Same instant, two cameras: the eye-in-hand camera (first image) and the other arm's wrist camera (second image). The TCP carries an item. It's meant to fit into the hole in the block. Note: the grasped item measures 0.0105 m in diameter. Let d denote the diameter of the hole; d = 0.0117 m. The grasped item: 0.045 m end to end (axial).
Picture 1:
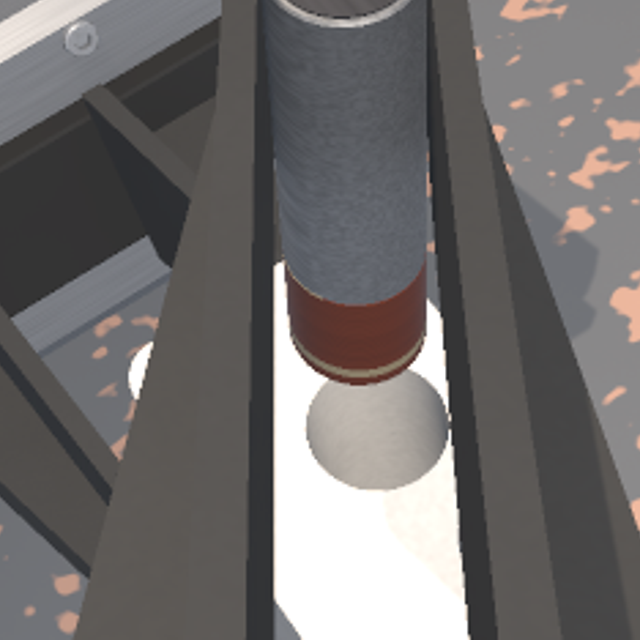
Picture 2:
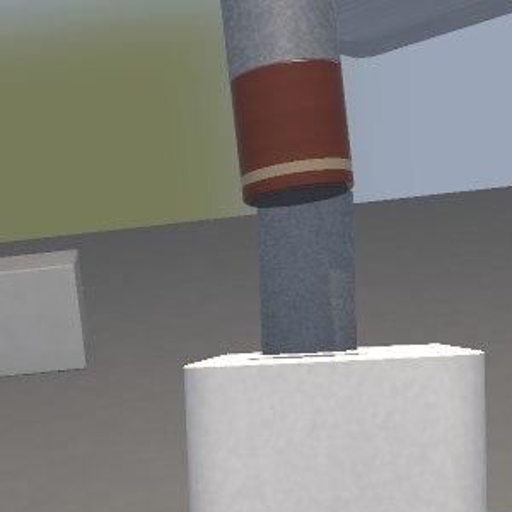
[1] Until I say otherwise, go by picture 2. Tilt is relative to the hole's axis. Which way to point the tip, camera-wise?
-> Away from the camera.
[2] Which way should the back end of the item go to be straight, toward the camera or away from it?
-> Toward the camera, by 3.0°.
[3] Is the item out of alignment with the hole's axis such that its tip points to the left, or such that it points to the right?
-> right
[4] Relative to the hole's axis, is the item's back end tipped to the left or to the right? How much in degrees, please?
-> 4.5° left
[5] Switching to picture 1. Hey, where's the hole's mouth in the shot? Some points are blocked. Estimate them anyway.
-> (376, 425)
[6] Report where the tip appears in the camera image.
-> (357, 327)
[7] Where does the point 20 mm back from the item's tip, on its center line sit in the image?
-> (351, 177)
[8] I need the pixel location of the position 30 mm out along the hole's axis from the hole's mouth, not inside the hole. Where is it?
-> (330, 219)
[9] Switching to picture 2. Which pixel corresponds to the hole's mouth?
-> (305, 356)
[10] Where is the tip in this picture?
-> (298, 197)
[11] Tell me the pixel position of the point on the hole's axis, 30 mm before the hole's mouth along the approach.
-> (295, 34)
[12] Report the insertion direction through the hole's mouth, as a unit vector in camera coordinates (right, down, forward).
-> [0.05, 0.99, 0.12]
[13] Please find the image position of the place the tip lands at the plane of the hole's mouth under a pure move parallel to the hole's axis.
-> (303, 356)
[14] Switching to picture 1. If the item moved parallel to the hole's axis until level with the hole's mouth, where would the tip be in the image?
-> (379, 424)
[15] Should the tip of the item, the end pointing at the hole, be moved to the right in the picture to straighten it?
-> Yes
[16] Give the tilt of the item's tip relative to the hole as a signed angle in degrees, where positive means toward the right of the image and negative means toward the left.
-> -5.3°
